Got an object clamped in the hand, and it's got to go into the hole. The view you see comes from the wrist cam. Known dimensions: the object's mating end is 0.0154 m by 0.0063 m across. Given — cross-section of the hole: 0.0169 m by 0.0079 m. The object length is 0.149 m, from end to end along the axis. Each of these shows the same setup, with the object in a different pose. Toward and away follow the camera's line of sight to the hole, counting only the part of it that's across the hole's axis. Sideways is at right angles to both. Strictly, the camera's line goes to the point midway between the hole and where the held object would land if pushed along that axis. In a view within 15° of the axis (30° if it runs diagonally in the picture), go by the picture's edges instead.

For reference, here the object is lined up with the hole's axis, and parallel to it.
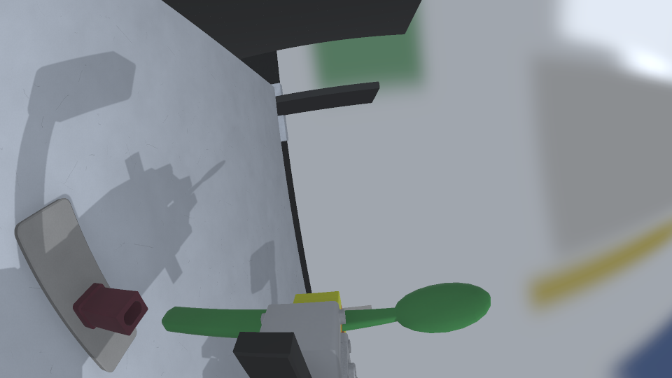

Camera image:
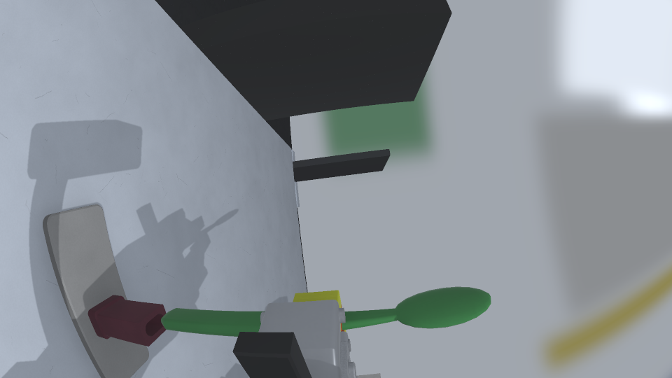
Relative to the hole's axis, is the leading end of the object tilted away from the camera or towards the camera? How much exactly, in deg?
0°
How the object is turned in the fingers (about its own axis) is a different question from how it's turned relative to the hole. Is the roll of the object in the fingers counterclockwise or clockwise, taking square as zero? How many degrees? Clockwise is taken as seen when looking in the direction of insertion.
13° clockwise
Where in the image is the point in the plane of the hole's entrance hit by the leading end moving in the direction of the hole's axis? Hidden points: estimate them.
(152, 316)

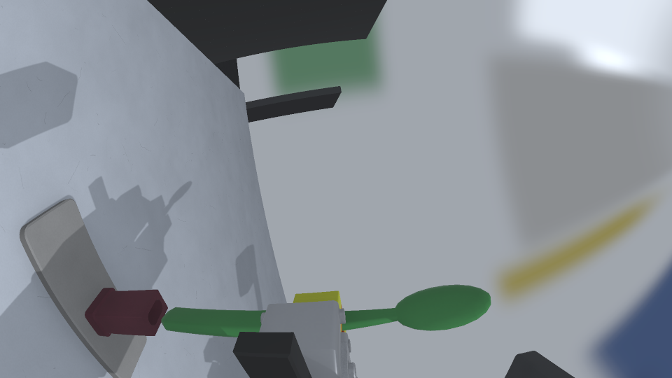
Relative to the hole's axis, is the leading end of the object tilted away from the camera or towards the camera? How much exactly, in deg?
6° away
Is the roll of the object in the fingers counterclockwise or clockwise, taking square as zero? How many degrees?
7° clockwise
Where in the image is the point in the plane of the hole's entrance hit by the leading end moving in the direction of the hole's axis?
(152, 318)

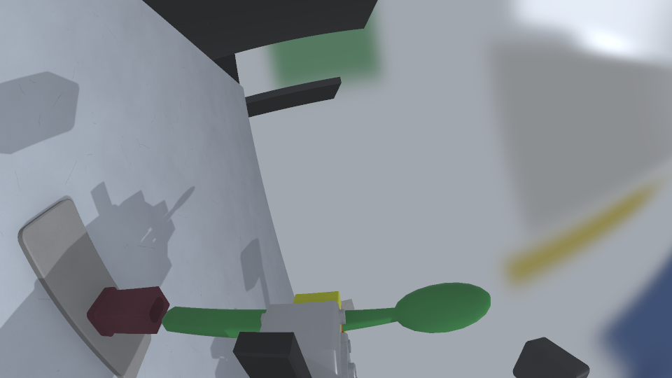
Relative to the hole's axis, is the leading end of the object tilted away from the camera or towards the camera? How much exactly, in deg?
5° away
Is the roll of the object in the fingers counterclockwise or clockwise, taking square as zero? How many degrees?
0°
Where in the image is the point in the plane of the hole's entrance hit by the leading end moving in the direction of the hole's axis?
(156, 318)

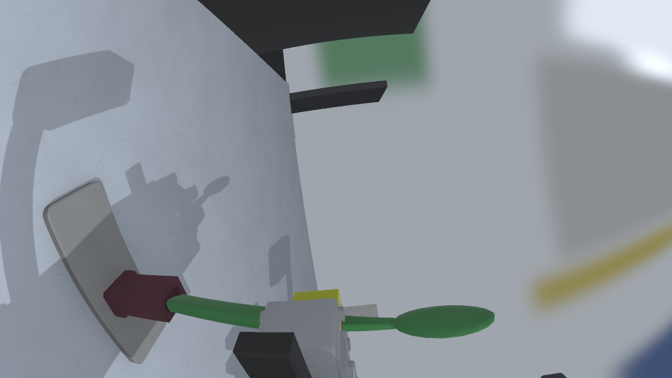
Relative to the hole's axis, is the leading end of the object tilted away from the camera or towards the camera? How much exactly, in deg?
3° away
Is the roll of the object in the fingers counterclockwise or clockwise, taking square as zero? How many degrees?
23° clockwise
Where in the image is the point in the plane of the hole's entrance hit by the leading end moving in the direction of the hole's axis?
(171, 301)
